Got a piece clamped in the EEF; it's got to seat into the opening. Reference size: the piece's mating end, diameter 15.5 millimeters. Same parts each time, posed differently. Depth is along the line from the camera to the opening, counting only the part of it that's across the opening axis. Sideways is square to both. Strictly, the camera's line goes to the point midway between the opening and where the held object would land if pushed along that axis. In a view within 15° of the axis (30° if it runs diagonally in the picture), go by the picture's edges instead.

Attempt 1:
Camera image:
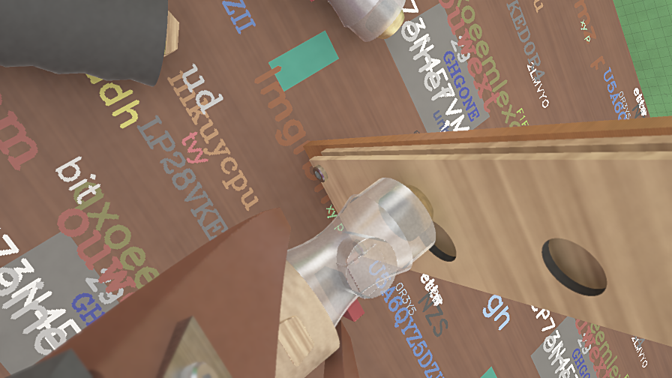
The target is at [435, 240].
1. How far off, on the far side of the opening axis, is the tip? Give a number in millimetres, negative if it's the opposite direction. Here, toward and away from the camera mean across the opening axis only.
-6.5

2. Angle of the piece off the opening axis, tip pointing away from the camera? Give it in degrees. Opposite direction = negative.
0.0

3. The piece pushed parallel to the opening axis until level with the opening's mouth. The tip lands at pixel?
[417, 202]

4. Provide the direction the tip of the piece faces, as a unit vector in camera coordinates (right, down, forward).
[0.75, -0.53, 0.39]

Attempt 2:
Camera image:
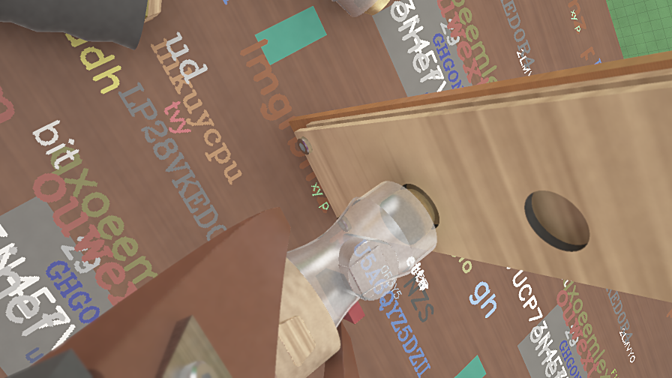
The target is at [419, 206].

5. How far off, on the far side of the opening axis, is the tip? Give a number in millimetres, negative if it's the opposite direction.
0.0

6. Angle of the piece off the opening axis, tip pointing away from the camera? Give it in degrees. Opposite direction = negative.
0.0

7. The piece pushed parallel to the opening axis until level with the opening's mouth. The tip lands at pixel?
[419, 206]

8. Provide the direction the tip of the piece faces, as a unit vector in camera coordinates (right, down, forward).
[0.76, -0.51, 0.41]

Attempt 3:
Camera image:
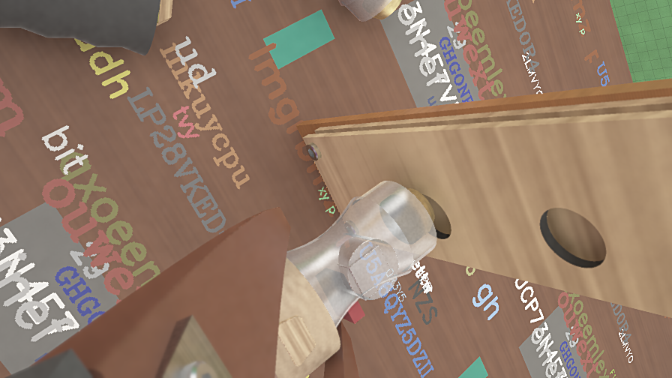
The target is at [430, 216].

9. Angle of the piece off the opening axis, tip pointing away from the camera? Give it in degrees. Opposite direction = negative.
0.0

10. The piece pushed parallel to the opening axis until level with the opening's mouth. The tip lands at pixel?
[422, 203]

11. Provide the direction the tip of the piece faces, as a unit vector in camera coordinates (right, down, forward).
[0.76, -0.51, 0.41]

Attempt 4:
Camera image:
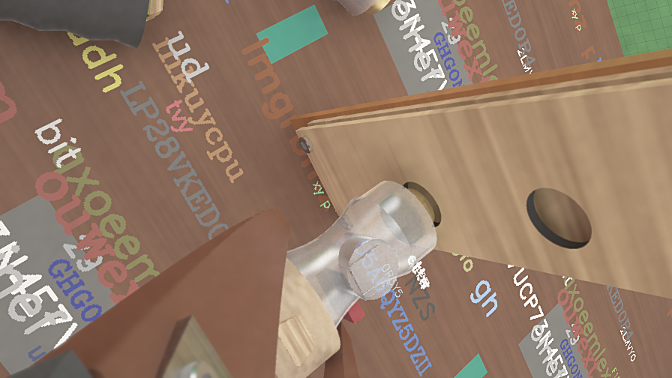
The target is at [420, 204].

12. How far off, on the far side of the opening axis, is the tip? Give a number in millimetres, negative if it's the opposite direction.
0.0

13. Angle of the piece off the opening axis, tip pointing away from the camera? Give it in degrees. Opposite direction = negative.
0.0

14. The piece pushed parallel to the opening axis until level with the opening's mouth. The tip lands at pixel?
[420, 204]

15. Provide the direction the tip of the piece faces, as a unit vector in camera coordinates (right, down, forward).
[0.76, -0.51, 0.41]

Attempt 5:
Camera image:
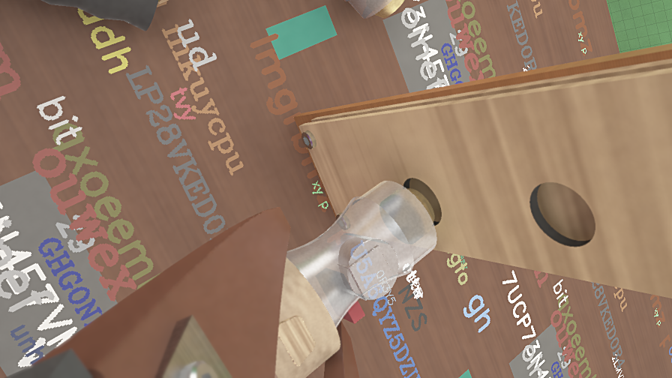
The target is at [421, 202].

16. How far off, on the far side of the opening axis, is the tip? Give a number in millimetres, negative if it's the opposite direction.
+1.7

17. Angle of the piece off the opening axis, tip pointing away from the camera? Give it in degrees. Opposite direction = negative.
-2.0

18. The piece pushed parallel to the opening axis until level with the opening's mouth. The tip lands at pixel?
[420, 205]

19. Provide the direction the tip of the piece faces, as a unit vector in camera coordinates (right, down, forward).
[0.76, -0.51, 0.41]

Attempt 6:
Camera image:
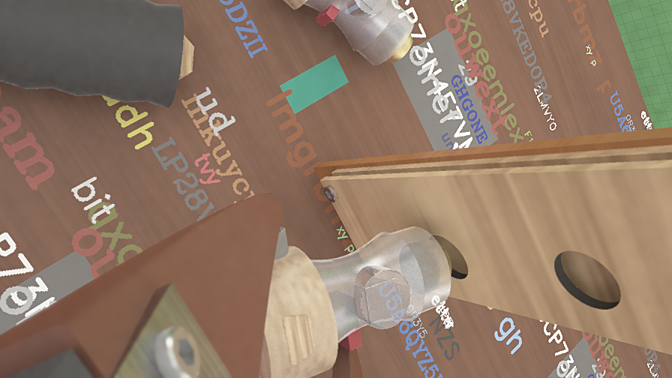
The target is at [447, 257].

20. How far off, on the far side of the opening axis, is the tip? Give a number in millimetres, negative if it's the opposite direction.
+1.6

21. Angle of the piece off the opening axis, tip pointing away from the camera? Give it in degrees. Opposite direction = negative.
+10.1

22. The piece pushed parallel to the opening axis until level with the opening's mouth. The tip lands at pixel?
[443, 256]

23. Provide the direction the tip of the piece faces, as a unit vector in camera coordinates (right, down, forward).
[0.86, -0.20, 0.47]

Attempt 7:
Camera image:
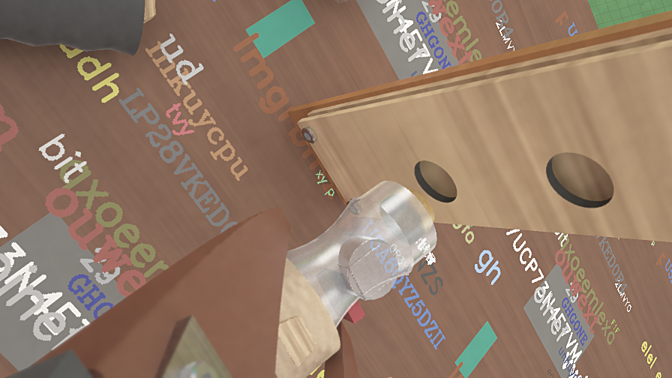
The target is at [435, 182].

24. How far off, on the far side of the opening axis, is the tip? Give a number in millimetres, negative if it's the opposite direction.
0.0

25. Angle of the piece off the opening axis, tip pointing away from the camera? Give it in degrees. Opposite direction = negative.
-0.3

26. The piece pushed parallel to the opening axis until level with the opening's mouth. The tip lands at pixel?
[439, 185]

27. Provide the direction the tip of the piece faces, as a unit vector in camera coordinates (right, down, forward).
[0.76, -0.51, 0.41]

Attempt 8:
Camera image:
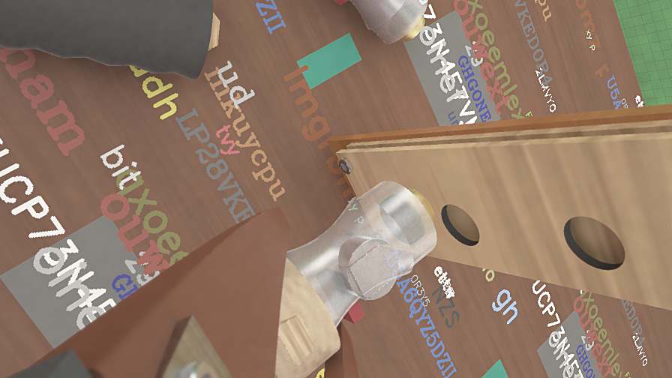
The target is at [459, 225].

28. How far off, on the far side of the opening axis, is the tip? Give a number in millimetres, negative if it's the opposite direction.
-12.6

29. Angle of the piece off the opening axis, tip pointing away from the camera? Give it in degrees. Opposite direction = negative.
0.0

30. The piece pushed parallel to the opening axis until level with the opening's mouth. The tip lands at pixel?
[451, 181]

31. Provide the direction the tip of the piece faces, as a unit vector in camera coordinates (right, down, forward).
[0.76, -0.51, 0.41]
